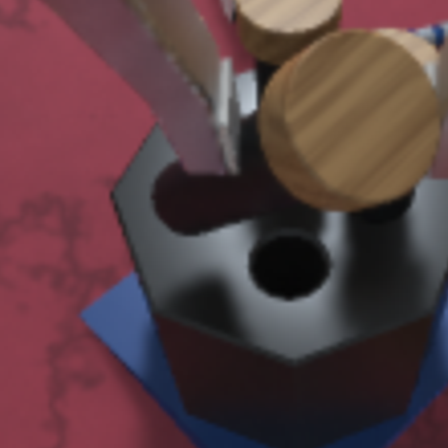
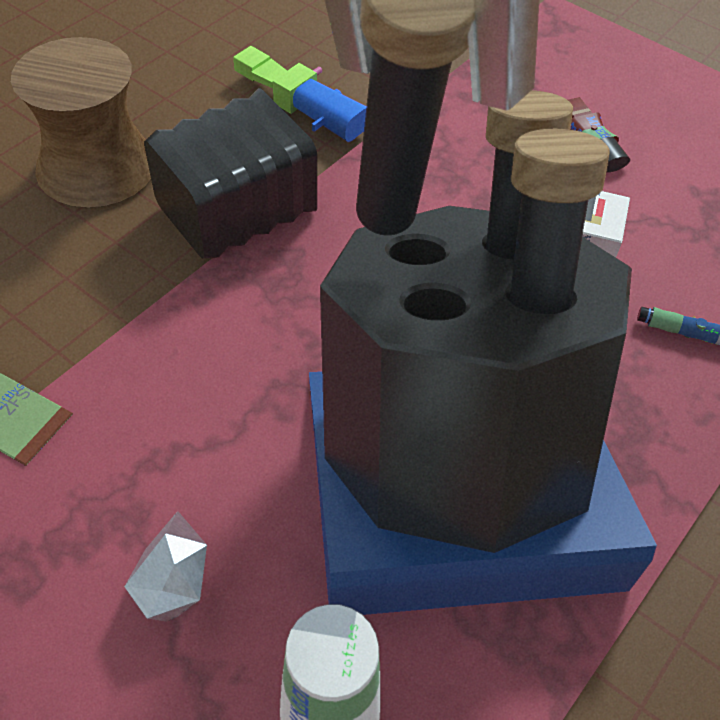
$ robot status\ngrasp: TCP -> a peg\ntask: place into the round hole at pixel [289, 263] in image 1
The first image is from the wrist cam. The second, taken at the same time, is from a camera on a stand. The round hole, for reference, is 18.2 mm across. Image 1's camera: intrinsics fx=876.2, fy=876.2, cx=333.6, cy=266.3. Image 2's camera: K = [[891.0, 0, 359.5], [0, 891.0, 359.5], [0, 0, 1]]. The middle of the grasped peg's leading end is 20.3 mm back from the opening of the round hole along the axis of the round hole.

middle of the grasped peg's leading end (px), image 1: [190, 197]
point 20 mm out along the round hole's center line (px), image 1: [288, 219]
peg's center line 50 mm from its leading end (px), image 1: [267, 162]
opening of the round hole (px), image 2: [435, 300]
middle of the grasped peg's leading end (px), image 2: [386, 208]
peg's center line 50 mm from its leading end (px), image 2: [403, 104]
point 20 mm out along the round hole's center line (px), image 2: [438, 239]
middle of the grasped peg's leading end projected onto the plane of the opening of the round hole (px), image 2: [385, 268]
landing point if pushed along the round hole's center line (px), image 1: [199, 243]
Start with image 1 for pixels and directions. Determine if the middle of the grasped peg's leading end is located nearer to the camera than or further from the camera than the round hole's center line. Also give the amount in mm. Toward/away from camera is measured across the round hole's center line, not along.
further, 8.8 mm
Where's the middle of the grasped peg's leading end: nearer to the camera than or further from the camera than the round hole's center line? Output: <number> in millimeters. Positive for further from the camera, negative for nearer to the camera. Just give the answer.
8.8
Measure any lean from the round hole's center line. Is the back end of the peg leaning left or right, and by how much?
Right, 19.6°
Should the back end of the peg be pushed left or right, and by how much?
Left, 19.6°
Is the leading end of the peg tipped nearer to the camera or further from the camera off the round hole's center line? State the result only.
further
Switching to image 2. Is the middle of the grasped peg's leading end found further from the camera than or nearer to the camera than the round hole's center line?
further
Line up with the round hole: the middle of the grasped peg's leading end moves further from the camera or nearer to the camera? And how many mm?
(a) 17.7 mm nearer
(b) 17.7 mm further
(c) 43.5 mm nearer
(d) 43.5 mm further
a
